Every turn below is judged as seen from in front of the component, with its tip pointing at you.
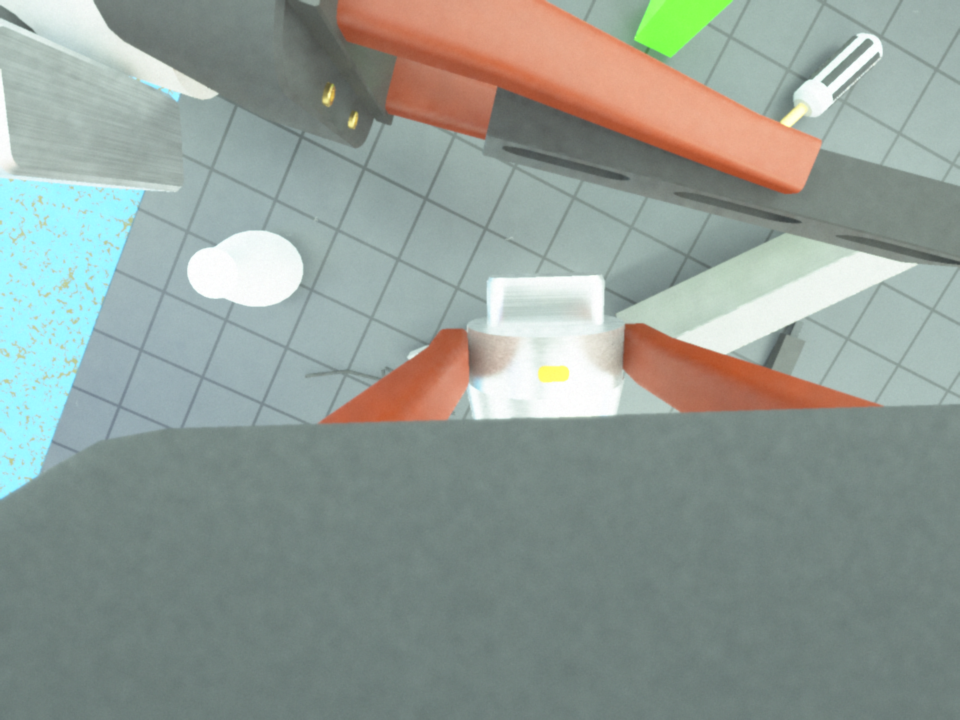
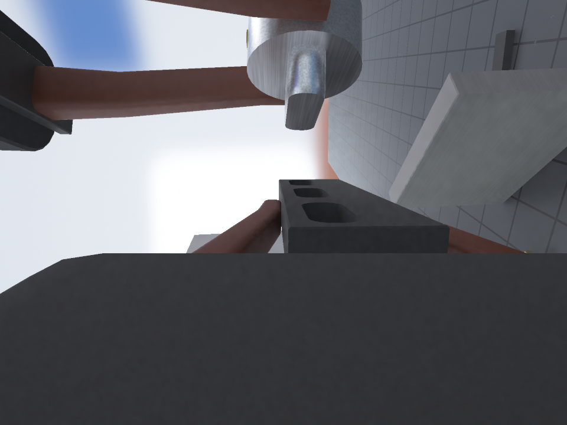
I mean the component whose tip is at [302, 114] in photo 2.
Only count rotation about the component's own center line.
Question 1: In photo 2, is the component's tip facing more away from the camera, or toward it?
toward
